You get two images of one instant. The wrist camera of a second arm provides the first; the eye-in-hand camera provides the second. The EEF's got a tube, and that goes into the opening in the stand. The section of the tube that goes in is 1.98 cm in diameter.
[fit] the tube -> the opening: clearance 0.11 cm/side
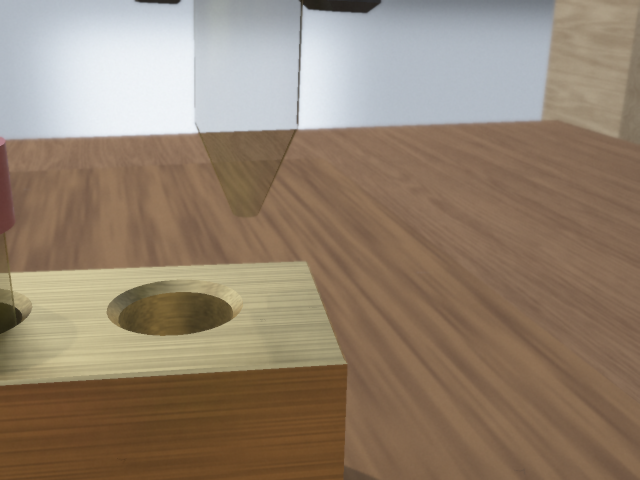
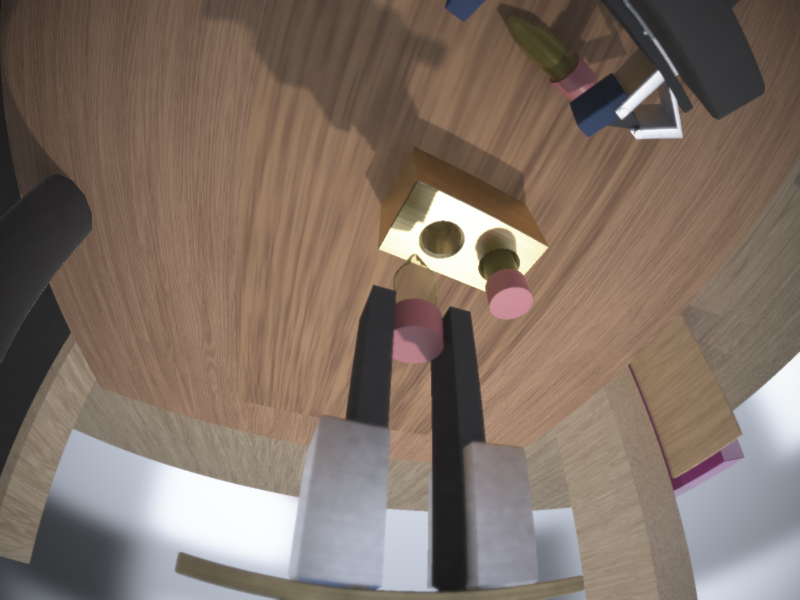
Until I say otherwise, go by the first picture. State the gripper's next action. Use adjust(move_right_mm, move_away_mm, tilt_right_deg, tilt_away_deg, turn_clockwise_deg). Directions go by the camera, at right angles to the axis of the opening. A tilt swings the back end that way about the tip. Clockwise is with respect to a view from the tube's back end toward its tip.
adjust(-14.1, -6.8, -2, -1, 0)
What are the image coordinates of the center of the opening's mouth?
(176, 305)
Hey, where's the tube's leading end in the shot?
(245, 213)
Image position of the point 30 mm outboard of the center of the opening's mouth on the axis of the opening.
(168, 153)
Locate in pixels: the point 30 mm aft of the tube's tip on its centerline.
(247, 59)
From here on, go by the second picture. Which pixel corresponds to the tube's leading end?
(414, 257)
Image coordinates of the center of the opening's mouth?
(441, 240)
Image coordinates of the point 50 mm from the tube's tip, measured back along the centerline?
(413, 331)
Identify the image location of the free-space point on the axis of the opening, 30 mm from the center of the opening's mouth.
(447, 275)
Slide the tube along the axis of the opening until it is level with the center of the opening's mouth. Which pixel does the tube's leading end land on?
(413, 239)
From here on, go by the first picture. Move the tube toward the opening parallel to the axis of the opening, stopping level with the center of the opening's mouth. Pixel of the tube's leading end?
(246, 288)
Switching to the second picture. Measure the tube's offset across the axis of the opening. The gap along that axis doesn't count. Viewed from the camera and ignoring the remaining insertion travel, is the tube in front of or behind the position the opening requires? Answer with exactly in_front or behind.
in_front
